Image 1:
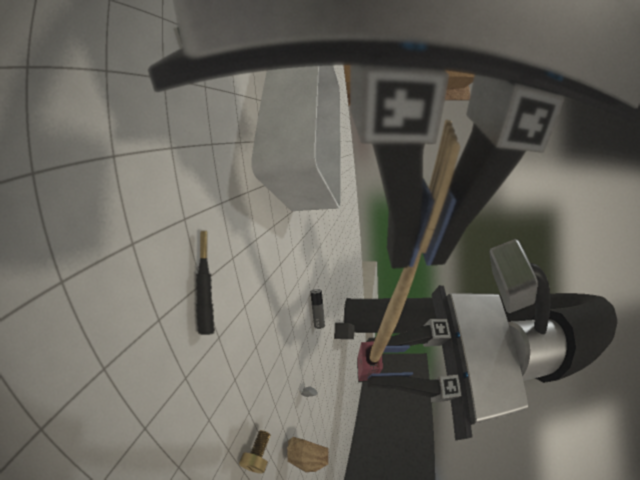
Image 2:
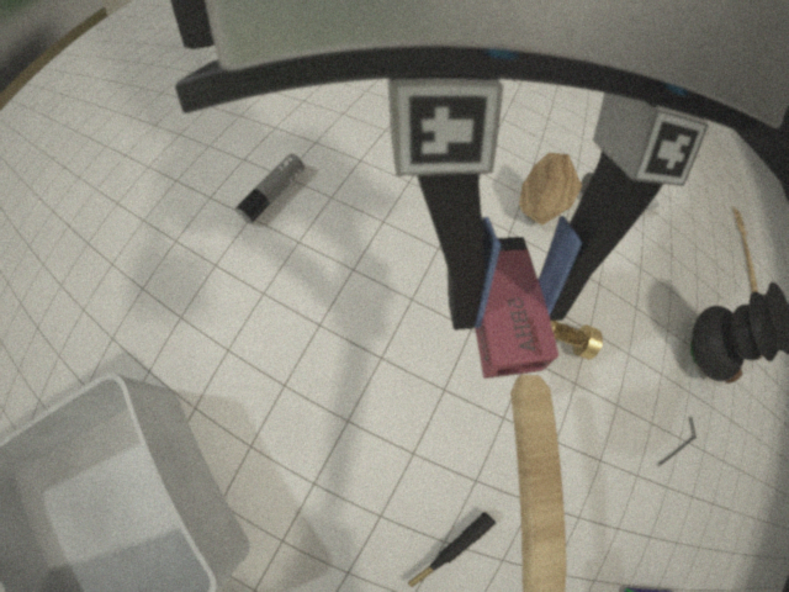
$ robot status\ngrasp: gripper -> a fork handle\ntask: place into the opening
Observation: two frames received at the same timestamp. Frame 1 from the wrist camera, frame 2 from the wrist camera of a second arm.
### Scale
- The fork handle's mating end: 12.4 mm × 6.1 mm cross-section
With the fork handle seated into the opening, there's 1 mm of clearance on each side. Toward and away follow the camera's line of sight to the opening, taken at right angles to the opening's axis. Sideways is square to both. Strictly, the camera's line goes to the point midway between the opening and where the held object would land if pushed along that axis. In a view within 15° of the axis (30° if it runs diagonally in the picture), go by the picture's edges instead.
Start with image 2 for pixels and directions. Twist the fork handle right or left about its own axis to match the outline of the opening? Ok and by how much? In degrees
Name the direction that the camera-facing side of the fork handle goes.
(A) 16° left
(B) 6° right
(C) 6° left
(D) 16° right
A

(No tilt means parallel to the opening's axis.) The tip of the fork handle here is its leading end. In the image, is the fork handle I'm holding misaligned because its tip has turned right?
Yes

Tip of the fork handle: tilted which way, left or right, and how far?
3° to the right

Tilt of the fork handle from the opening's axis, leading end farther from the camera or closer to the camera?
farther

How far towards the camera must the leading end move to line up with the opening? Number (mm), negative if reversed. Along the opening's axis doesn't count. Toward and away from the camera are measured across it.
-0.8

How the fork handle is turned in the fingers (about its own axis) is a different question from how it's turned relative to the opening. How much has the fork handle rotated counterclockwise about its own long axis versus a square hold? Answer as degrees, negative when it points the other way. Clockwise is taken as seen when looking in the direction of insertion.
-18
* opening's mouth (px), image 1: (371, 354)
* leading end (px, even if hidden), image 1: (374, 355)
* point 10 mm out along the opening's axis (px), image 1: (373, 350)
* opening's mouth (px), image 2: (520, 368)
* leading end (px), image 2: (528, 377)
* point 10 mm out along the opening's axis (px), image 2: (526, 402)
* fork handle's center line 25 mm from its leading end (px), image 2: (539, 466)
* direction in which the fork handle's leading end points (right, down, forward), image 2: [0.00, -0.85, 0.53]
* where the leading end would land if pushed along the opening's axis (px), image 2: (526, 366)
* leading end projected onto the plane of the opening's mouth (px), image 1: (374, 356)
